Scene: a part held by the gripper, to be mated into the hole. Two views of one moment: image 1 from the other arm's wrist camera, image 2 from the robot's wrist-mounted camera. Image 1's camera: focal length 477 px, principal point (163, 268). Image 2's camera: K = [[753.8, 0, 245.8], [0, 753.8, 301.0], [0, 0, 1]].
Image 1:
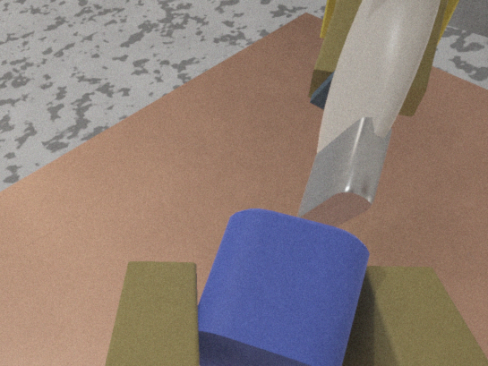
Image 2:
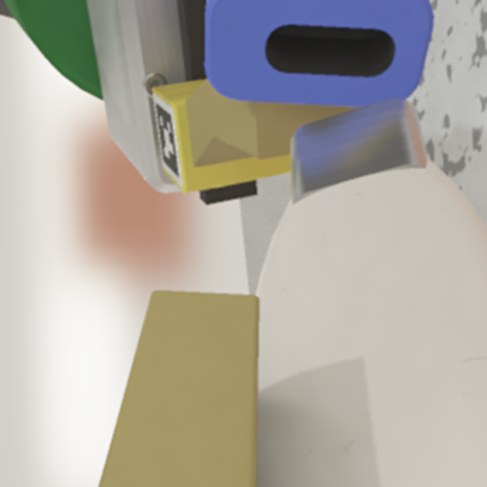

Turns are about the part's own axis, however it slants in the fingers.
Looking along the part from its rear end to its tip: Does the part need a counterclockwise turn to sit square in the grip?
No
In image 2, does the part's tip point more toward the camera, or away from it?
Away
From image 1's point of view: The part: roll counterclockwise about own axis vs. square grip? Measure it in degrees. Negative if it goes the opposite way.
-24
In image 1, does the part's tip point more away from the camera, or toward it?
Toward
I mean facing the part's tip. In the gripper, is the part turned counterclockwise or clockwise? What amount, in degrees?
24° clockwise
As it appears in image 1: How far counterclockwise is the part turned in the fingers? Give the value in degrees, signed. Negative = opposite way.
-24
